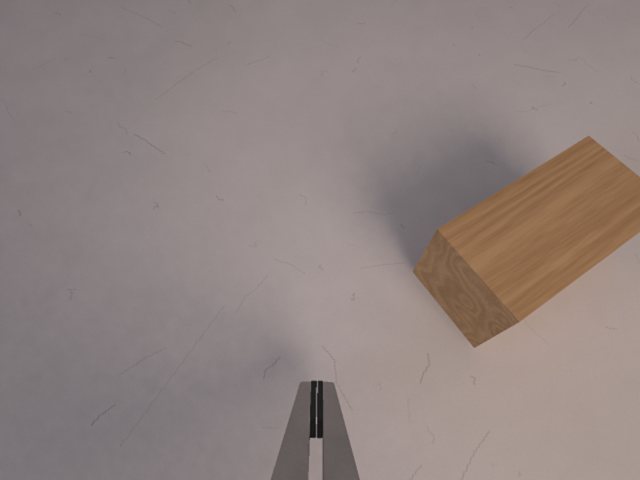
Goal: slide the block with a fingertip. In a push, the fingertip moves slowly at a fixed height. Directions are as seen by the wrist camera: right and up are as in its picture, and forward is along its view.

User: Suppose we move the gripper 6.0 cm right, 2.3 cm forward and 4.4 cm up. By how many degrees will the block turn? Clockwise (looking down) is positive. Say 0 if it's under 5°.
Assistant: 8

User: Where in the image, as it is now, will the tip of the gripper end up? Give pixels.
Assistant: (468, 256)
